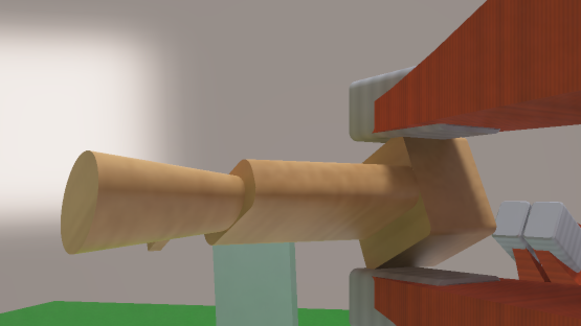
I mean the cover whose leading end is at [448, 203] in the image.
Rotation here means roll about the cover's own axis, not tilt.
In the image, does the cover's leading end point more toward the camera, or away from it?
Away
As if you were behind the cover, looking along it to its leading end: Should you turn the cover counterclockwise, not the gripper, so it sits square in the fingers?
No
